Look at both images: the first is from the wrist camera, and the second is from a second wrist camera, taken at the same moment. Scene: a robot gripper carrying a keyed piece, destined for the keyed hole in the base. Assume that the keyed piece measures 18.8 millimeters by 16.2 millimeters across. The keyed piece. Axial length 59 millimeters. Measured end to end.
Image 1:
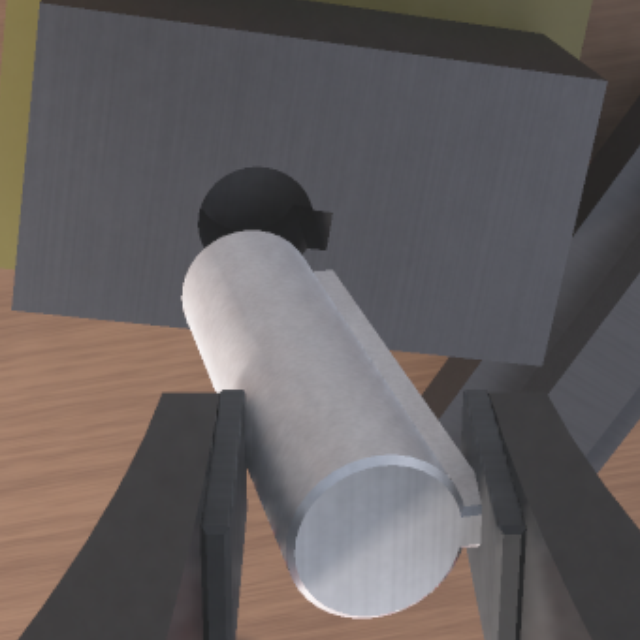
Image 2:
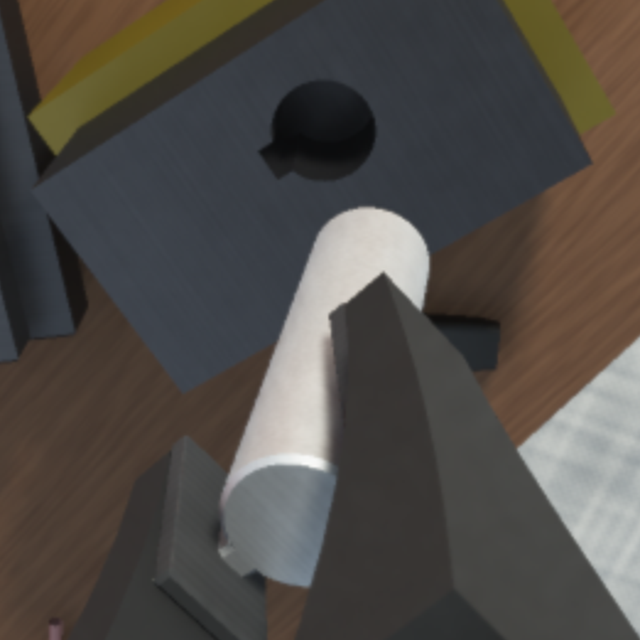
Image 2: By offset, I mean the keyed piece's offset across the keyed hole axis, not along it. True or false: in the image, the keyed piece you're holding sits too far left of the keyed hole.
False
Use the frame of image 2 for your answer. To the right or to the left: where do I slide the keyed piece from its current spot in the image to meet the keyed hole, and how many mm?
To the left, 9 mm
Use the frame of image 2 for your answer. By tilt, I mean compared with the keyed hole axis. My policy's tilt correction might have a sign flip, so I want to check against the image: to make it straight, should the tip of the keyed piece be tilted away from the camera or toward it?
The tip should be tilted away from the camera.
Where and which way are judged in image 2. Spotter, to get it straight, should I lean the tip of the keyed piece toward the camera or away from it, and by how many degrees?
Away from the camera, 5°
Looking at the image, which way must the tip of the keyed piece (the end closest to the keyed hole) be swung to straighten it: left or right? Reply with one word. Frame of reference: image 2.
left
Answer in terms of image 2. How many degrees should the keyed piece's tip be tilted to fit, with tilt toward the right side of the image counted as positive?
-6°
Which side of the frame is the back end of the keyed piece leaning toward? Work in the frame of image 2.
Left
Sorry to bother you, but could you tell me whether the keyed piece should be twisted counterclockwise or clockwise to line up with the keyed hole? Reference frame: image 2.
Clockwise
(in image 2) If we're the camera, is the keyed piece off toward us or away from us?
away from us
